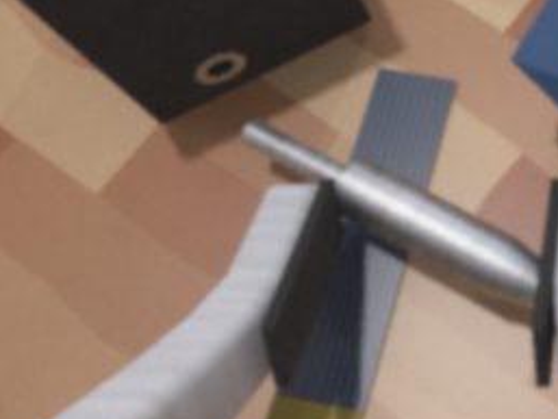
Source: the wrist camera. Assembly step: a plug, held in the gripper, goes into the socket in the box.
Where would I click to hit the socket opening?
(220, 68)
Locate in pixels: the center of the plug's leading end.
(247, 129)
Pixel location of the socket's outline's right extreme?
(234, 62)
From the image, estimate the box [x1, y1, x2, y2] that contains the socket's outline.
[206, 59, 234, 76]
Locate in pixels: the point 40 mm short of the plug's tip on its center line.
(483, 256)
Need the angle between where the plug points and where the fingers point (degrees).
67°
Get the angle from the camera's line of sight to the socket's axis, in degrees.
59°
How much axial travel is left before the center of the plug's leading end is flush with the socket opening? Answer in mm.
11 mm
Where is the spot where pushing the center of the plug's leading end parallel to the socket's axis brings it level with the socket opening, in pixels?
(220, 68)
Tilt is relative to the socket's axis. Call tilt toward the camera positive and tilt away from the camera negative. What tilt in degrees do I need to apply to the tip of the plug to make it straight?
+6°
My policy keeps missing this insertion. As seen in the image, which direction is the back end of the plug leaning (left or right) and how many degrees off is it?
Right, 31 degrees
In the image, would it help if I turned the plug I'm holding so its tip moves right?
Yes
